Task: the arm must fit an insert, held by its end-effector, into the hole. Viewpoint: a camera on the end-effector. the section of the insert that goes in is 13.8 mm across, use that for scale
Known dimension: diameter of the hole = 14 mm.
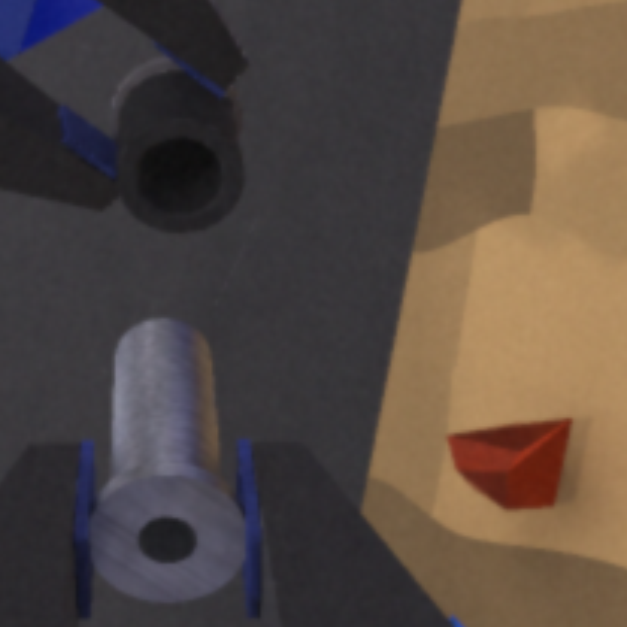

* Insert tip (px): (163, 359)
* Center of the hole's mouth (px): (180, 178)
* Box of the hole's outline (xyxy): [137, 139, 222, 215]
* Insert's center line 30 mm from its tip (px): (166, 516)
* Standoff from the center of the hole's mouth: 28.9 mm
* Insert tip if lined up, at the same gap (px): (186, 273)
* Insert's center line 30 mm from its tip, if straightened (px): (166, 516)
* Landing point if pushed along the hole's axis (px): (160, 254)
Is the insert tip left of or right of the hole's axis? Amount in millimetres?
Left, 3.7 mm
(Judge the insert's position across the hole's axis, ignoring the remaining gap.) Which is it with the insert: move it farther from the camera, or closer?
Move it closer to the camera, 14.2 mm.
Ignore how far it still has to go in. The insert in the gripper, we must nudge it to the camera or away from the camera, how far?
To the camera, 14.2 mm.
